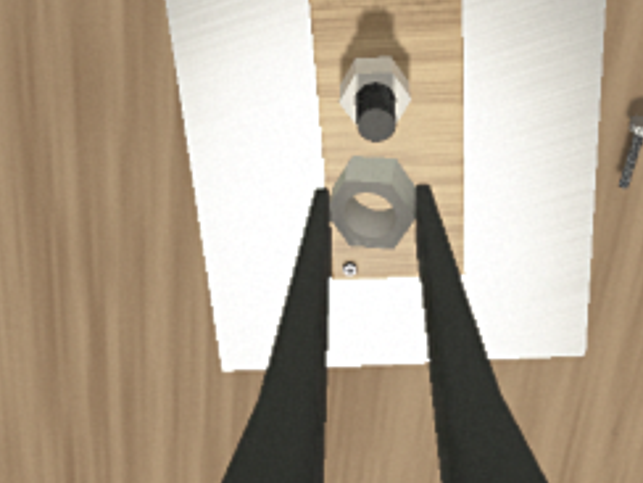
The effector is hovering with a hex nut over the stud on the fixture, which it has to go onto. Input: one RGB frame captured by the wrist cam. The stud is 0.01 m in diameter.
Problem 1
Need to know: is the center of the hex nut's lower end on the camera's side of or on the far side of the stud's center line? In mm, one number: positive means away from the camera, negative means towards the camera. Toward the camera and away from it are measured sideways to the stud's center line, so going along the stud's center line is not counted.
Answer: -1

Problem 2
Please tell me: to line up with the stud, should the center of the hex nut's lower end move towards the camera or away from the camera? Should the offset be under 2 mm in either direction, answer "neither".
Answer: neither

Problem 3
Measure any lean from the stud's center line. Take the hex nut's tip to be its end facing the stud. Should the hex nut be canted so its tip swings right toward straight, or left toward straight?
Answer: Left

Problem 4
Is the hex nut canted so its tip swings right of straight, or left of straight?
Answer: Right
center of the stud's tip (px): [376, 125]
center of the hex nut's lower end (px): [376, 188]
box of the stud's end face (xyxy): [356, 108, 396, 142]
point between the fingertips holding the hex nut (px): [372, 215]
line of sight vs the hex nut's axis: 38.5°
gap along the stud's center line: 25 mm
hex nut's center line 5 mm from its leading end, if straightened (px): [376, 204]
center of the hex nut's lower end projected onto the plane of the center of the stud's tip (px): [373, 123]
